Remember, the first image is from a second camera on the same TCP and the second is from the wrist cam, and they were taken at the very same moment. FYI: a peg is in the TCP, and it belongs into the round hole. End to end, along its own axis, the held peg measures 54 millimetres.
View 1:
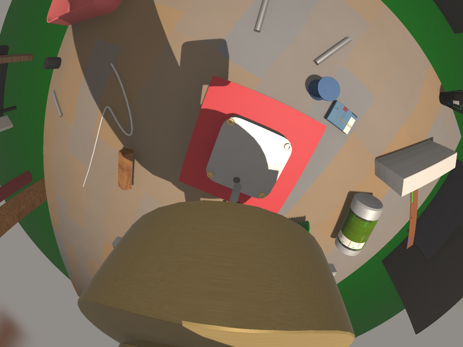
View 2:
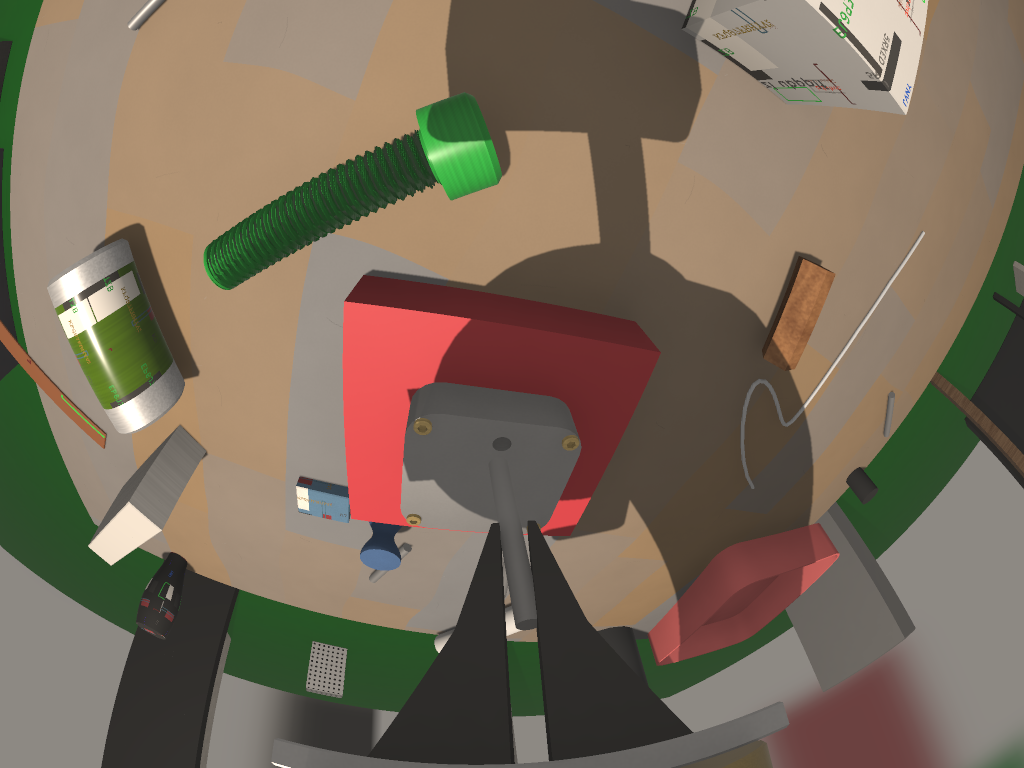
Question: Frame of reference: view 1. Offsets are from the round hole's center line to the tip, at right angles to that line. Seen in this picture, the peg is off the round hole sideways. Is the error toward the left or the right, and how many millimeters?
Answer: Toward the right, 1.9 mm
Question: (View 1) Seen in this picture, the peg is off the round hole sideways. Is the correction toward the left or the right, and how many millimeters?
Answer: Toward the left, 1.9 mm
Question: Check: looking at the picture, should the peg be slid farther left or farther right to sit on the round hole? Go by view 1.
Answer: Farther left
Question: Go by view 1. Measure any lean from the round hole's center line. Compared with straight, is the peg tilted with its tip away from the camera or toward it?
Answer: It's tilted with its tip toward the camera.
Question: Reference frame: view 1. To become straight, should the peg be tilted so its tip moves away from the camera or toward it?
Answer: It should be tilted so its tip moves away from the camera.
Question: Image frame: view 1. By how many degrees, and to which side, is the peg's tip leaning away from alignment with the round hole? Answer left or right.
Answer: 3 degrees, right
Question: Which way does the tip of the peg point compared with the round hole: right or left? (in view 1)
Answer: Right
